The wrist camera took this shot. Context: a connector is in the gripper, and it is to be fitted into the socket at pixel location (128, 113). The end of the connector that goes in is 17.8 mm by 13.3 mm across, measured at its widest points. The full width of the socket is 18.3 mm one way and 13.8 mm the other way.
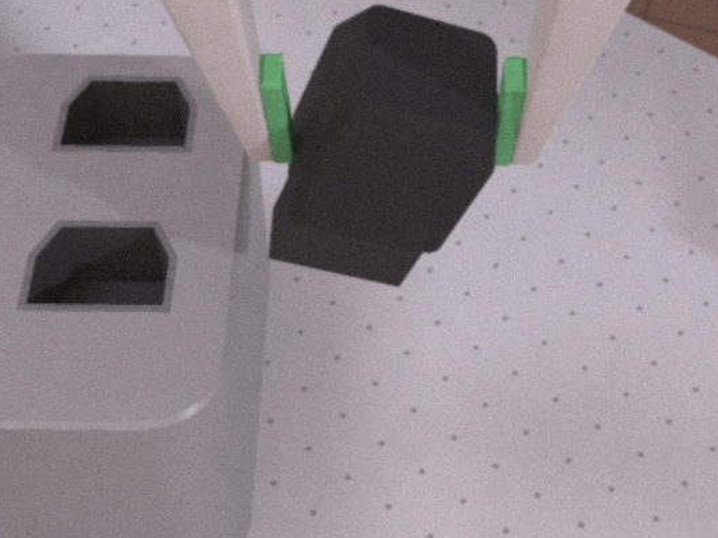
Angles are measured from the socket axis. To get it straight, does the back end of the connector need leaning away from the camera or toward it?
Away from the camera
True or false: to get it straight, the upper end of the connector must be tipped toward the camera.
False
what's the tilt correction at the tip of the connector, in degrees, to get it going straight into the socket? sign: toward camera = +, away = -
+10°
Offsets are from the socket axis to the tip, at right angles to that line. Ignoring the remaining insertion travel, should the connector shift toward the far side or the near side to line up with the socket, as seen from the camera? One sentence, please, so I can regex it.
It should shift toward the far side.
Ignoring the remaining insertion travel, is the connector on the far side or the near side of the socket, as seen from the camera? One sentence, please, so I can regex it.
It is on the near side.
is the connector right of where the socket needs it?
yes
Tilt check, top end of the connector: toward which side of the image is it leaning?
Right
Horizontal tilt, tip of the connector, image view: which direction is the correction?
Right
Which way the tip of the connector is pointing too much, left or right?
It points too much to the left.
